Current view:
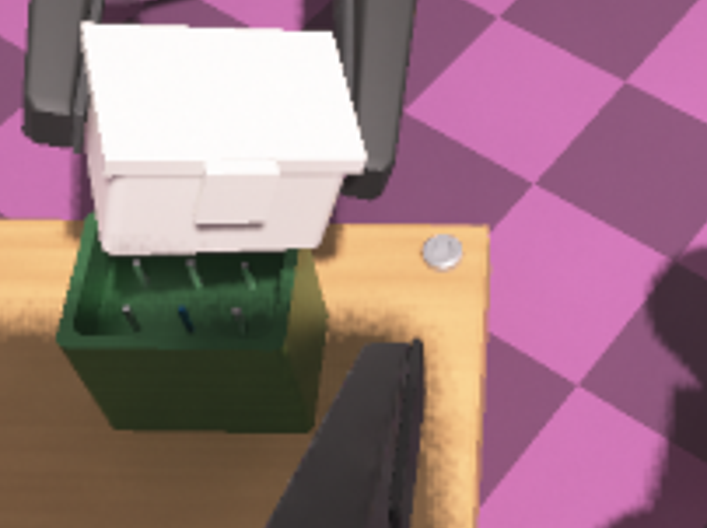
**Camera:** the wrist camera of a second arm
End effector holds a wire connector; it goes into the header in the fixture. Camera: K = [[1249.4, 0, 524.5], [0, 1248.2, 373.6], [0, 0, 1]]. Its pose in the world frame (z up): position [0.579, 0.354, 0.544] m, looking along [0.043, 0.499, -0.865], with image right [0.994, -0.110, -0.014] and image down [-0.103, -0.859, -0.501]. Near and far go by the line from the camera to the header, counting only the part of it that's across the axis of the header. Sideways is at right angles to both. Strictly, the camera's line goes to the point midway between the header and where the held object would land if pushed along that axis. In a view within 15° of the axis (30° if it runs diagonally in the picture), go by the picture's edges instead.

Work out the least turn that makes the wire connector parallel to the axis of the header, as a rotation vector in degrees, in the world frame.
[-1, -21, 0]
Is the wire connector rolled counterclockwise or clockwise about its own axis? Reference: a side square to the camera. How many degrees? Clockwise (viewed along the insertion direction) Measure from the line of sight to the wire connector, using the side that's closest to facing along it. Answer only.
counterclockwise, 18.8 degrees
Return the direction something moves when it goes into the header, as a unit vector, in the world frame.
[0.00, 0.00, -1.00]
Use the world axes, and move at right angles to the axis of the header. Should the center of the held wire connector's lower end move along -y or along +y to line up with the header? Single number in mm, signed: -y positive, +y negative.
-0.5
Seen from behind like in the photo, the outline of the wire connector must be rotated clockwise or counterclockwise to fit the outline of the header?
clockwise
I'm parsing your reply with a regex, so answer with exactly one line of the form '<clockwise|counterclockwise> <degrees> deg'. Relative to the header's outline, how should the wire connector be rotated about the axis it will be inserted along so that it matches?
clockwise 18.3 deg
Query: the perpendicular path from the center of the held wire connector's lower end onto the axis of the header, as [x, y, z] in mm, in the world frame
[-5.8, 0.5, 0.0]
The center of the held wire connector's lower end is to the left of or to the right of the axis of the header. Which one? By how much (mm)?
right, 5.4 mm
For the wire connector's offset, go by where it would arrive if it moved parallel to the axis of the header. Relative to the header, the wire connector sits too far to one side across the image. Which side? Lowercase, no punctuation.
right
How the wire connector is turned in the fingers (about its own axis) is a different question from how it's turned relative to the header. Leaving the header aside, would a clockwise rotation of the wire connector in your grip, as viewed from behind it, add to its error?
No
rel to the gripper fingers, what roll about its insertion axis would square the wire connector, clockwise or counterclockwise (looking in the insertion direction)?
clockwise
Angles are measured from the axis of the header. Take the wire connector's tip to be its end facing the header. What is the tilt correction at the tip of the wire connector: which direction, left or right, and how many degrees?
Right, 18.9°
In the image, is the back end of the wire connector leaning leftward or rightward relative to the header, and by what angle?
Rightward, 18.9°
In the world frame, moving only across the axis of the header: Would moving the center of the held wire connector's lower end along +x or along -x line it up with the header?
-x
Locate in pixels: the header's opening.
(182, 278)
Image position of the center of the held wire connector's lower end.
(204, 192)
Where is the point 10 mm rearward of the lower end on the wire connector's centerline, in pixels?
(219, 126)
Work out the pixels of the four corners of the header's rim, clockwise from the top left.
(97, 221), (289, 224), (272, 338), (69, 335)
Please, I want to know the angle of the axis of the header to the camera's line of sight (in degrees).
37.7 degrees
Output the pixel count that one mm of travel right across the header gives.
9.5
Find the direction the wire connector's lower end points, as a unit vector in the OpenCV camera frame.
[-0.34, 0.49, 0.81]
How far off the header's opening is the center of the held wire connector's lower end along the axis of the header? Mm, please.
14.6 mm
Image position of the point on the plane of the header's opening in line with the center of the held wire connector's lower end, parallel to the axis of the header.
(236, 276)
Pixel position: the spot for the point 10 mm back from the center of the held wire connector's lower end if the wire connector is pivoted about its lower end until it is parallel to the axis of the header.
(178, 123)
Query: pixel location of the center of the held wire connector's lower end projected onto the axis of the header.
(145, 194)
